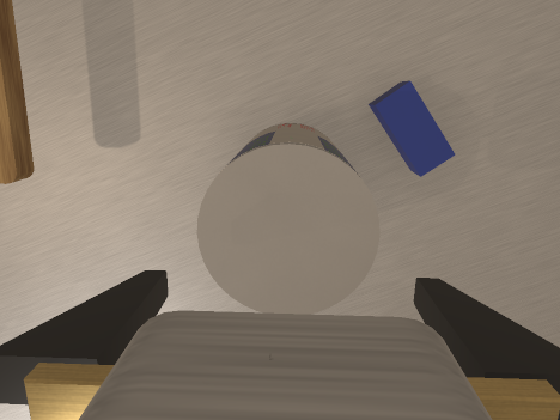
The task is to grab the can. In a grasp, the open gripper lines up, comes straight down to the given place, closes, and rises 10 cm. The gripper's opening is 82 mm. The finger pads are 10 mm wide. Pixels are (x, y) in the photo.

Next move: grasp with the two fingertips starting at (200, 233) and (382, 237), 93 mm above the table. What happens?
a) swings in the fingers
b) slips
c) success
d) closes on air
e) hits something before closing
c
